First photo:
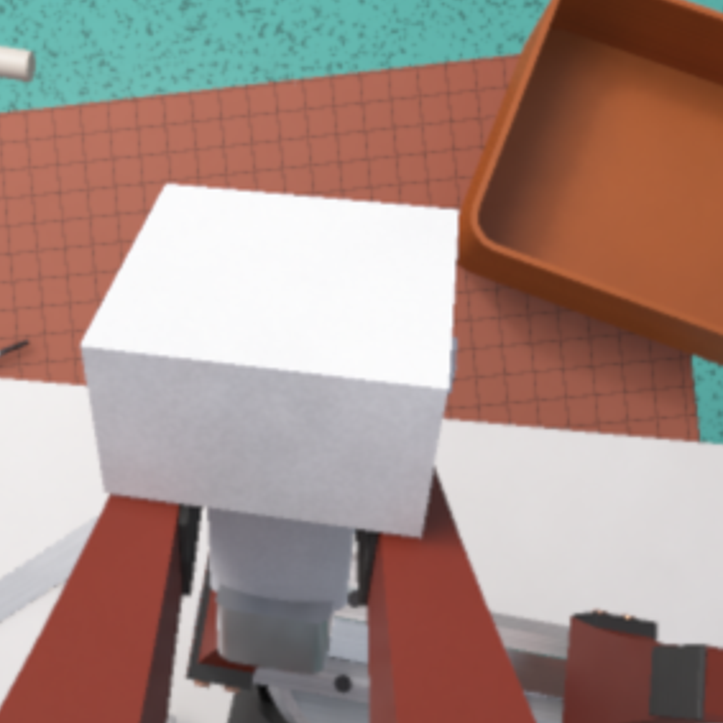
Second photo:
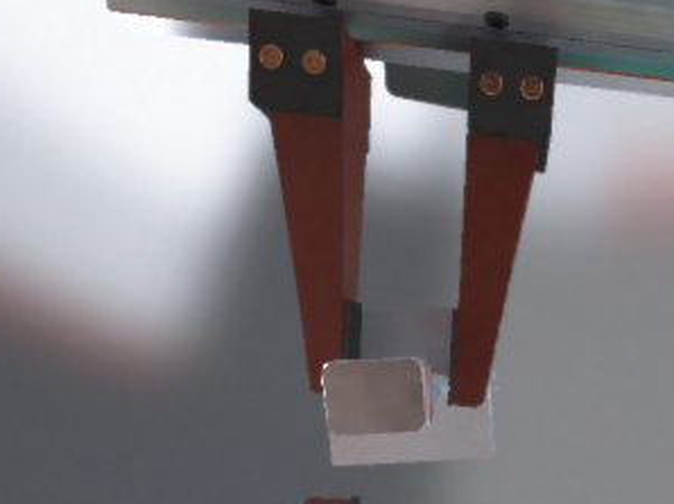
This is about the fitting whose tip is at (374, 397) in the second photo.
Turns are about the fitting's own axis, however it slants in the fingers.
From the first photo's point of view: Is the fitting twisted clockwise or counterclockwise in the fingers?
Clockwise
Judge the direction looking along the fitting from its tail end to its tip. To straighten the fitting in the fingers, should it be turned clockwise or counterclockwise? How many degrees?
8° counterclockwise
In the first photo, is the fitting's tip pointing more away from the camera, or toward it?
Away
